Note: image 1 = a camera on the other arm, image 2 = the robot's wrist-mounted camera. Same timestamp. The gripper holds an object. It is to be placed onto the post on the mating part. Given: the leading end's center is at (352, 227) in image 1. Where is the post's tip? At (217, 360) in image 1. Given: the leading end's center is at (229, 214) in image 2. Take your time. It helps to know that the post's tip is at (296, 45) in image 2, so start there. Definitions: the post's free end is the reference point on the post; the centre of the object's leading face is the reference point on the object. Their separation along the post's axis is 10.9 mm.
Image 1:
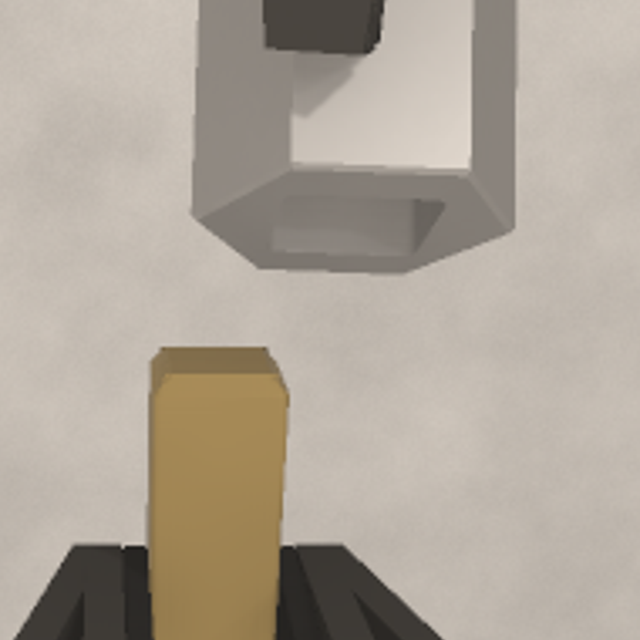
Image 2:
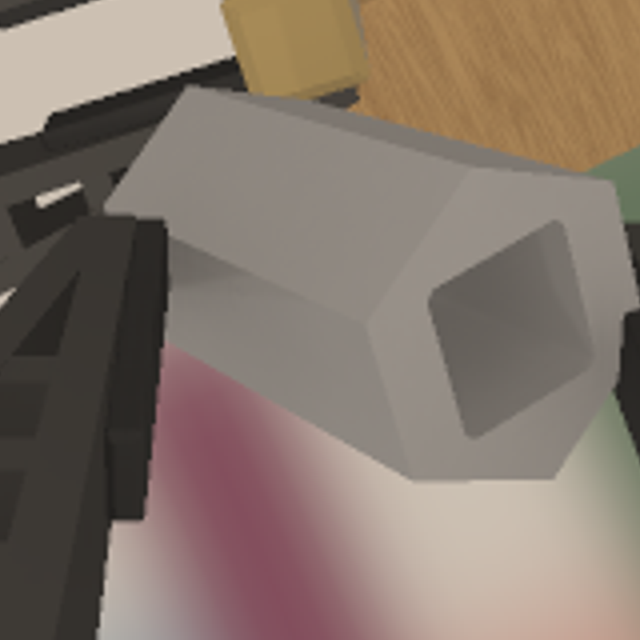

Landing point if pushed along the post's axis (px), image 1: (340, 392)
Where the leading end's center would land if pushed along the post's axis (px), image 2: (233, 164)
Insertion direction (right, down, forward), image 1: [0.00, 0.90, 0.43]
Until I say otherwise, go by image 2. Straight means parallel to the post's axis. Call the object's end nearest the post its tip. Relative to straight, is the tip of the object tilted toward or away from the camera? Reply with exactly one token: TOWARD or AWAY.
AWAY
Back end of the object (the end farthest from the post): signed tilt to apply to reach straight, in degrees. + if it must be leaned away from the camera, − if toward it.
9.2°
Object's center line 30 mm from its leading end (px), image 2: (480, 316)
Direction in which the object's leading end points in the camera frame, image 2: [-0.51, -0.25, 0.82]
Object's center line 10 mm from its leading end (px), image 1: (356, 77)
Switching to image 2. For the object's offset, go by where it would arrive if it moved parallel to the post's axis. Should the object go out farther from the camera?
No
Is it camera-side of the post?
No.
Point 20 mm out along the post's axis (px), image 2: (298, 128)
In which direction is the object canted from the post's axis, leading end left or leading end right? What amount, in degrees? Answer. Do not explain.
Left, 30.4°
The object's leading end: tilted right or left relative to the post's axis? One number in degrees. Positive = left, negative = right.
+30.4
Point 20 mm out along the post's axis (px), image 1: (228, 64)
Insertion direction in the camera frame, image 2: [0.00, -0.42, 0.91]
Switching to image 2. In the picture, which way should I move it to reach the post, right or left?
right
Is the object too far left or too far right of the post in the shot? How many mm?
Left, 4.6 mm
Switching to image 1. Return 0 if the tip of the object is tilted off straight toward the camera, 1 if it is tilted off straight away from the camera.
0
